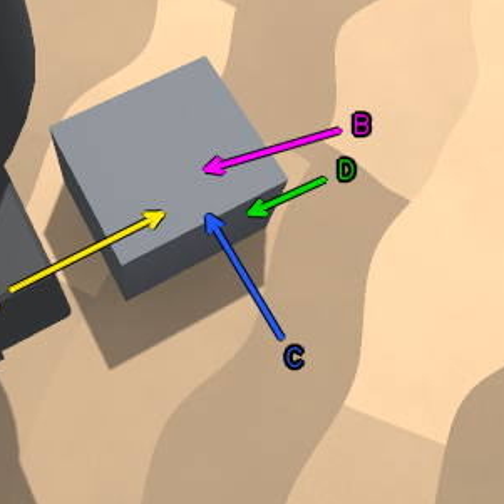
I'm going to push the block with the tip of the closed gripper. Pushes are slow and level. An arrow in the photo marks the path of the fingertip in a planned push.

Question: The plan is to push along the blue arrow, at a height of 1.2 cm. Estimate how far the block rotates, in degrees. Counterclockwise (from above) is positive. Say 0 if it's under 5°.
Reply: 6
